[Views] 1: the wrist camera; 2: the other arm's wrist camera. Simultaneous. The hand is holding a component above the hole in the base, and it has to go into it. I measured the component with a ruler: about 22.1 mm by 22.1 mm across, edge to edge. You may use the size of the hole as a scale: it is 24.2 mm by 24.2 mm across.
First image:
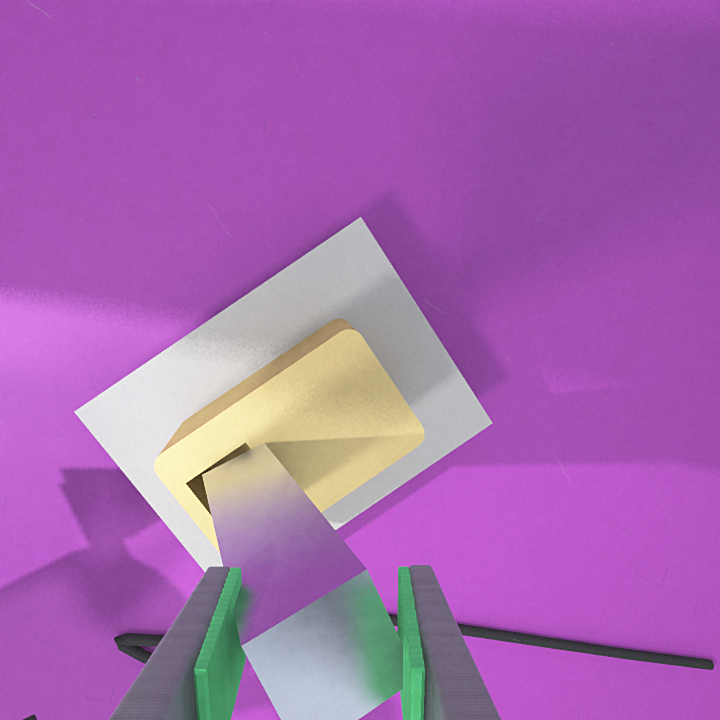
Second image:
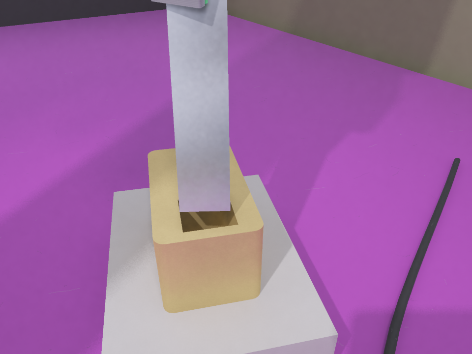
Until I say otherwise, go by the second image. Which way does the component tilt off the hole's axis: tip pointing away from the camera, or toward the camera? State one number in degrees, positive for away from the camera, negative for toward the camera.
-13
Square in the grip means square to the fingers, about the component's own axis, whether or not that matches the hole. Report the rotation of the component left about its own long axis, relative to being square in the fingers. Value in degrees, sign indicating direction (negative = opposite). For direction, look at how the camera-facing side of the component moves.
-24
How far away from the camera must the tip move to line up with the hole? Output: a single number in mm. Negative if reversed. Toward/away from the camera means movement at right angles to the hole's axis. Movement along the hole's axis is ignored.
-4.4
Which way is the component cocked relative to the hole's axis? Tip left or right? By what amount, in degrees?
1° left
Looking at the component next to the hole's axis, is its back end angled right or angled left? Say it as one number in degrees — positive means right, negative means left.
1
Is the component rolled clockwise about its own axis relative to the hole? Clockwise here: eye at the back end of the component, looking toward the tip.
Yes
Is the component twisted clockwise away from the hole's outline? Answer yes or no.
Yes
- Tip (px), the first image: (248, 487)
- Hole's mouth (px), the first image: (237, 490)
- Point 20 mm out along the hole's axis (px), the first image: (230, 515)
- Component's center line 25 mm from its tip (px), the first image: (259, 510)
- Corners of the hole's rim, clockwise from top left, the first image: (185, 483), (245, 442), (287, 497), (228, 538)
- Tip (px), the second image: (205, 201)
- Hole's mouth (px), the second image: (206, 211)
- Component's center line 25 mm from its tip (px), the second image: (203, 149)
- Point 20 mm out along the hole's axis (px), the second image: (204, 174)
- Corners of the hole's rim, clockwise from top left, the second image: (177, 199), (227, 193), (238, 224), (182, 232)
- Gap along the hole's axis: 2.6 mm
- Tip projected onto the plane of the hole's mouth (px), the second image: (206, 205)
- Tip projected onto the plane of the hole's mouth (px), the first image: (248, 484)
